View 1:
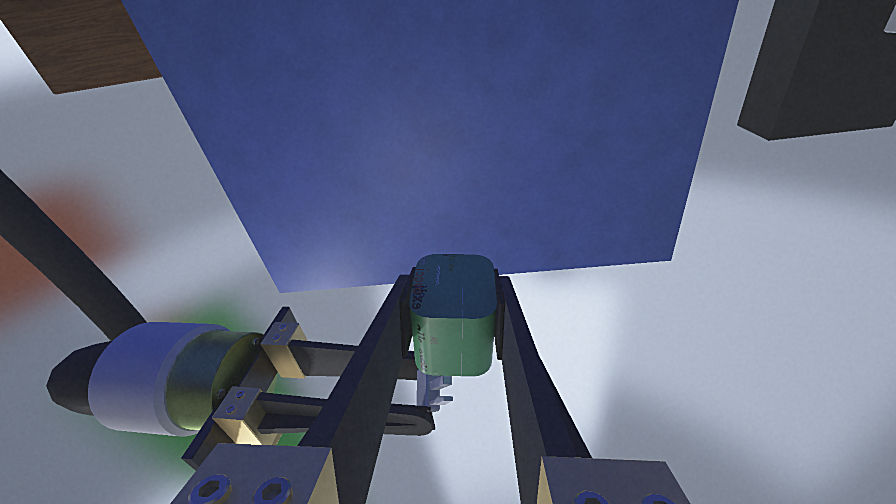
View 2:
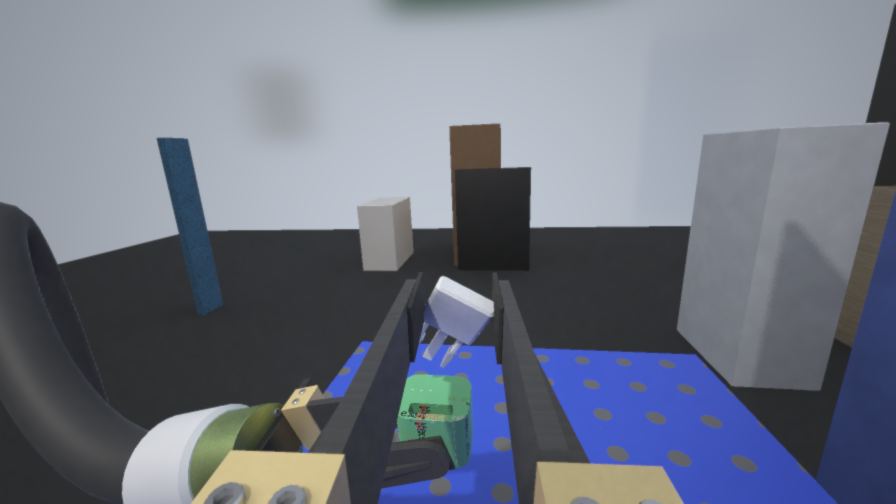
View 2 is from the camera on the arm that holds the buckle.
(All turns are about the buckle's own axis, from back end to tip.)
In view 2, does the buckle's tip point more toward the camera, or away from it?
Away
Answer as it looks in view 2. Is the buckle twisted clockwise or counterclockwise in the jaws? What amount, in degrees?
17° clockwise
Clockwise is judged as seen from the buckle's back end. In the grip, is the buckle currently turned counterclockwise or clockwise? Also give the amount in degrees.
17° clockwise
